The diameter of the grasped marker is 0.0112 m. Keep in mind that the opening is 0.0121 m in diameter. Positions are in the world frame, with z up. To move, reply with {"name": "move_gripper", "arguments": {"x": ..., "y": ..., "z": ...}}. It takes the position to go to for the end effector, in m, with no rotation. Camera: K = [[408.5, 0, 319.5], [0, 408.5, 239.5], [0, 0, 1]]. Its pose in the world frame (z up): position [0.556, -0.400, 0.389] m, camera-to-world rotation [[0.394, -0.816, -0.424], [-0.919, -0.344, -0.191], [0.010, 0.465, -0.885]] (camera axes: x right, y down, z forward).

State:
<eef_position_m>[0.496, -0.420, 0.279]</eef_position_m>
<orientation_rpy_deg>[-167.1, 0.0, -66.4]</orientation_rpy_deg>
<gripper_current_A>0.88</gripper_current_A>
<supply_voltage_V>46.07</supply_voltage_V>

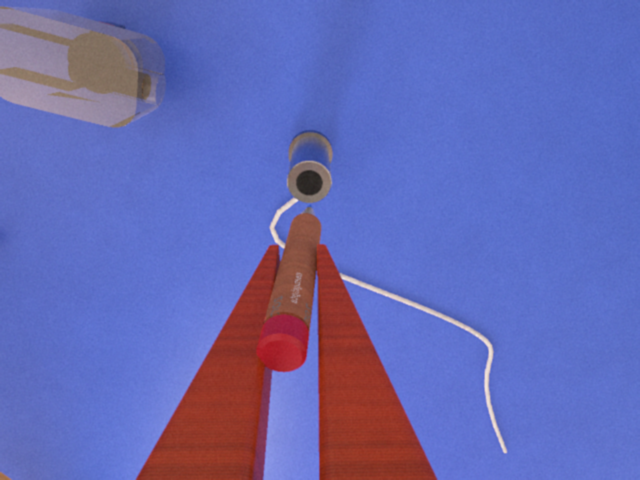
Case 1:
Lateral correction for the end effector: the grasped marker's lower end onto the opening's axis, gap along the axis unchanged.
{"name": "move_gripper", "arguments": {"x": 0.498, "y": -0.419, "z": 0.279}}
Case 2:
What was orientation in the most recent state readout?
[-167.1, 0.0, -66.4]
